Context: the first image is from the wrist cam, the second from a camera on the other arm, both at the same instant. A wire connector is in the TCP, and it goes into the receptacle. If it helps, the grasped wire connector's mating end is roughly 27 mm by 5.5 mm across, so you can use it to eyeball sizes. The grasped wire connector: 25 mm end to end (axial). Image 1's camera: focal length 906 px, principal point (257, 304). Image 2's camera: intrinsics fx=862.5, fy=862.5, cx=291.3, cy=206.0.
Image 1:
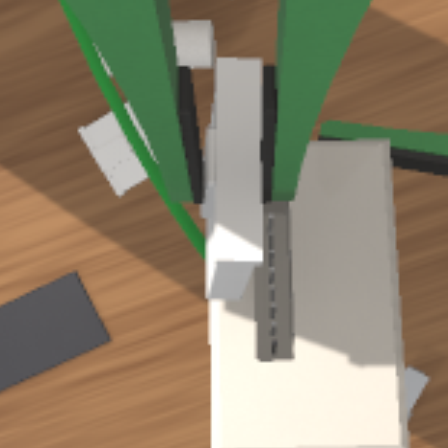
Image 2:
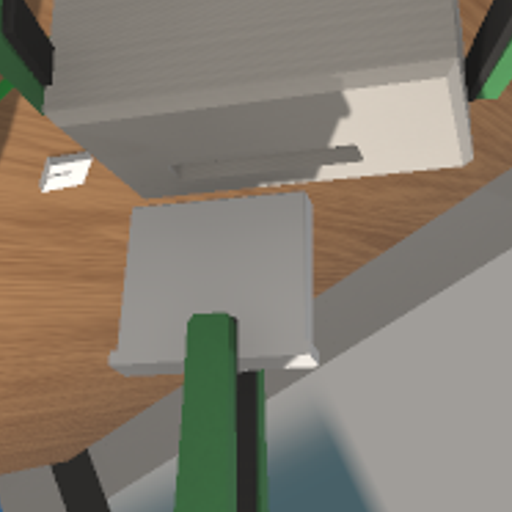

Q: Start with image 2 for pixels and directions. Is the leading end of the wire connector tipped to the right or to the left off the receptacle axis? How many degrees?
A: 2 degrees right

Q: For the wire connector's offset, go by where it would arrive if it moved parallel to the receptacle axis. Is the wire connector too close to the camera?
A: No.

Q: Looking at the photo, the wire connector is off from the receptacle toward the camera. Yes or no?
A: No

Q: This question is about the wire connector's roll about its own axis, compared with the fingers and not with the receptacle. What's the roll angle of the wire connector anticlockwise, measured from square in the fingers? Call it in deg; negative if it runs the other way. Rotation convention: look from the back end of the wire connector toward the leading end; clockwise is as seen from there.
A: -1

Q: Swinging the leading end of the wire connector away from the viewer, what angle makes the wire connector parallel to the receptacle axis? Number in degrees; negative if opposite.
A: -6

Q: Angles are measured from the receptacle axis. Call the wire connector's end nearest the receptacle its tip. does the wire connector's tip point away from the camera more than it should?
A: yes

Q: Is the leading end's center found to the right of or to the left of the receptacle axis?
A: Left
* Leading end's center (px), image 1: (224, 217)
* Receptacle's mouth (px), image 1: (273, 275)
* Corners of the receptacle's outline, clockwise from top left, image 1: (251, 194), (289, 193), (295, 360), (256, 361)
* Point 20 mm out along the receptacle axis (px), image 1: (276, 236)
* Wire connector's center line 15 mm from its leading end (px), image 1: (232, 183)
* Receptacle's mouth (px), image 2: (264, 163)
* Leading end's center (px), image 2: (221, 206)
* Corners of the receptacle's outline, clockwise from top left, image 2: (165, 165), (356, 144), (364, 161), (181, 181)
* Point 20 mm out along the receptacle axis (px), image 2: (264, 301)
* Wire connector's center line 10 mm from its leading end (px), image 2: (218, 268)
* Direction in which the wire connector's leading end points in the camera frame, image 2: [0.01, -0.90, 0.44]
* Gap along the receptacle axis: 3 mm
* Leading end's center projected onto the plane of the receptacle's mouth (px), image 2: (222, 188)
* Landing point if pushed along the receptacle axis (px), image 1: (225, 223)
